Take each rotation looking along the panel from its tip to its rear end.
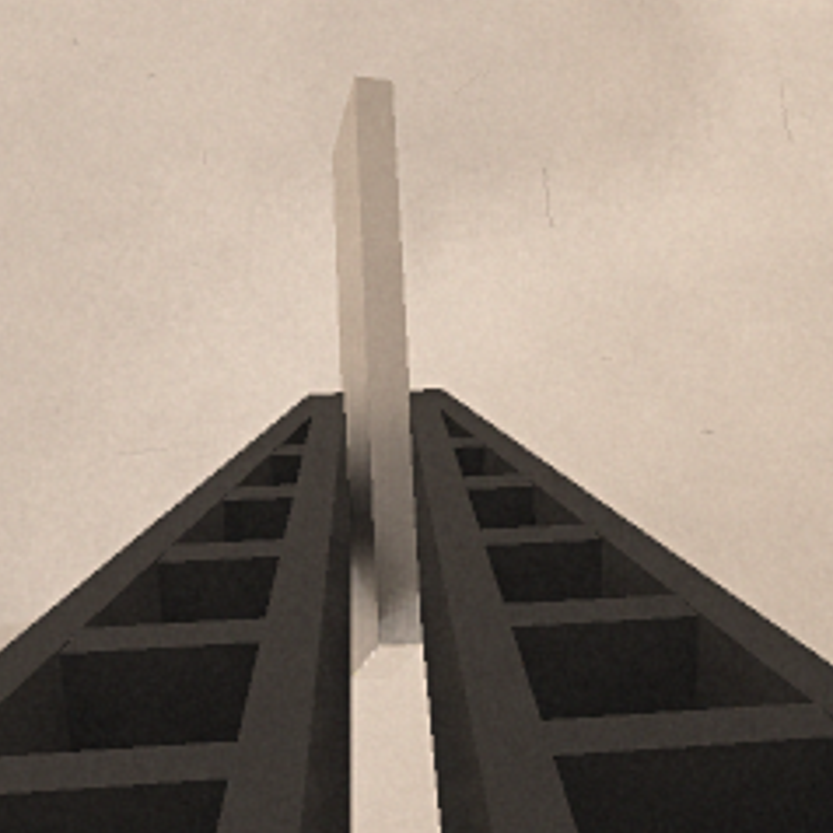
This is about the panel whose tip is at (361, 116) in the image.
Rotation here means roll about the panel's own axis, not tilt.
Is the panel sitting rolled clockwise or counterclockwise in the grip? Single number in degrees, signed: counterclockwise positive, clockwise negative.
+12
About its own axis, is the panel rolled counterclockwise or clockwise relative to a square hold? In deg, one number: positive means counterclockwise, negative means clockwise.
+12
